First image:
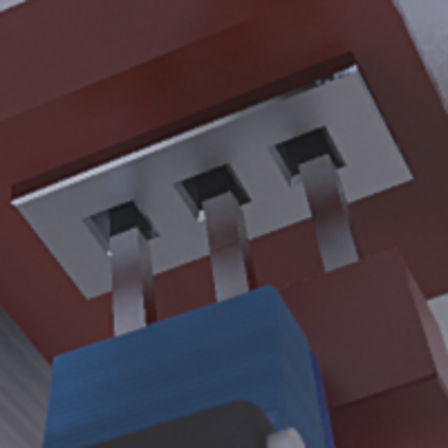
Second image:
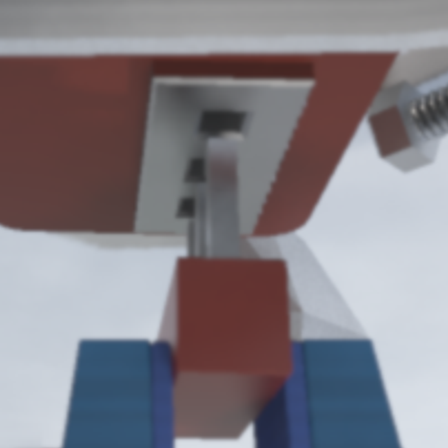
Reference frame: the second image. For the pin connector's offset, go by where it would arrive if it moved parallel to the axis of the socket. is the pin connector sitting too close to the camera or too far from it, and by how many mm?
too far from the camera, 0.9 mm
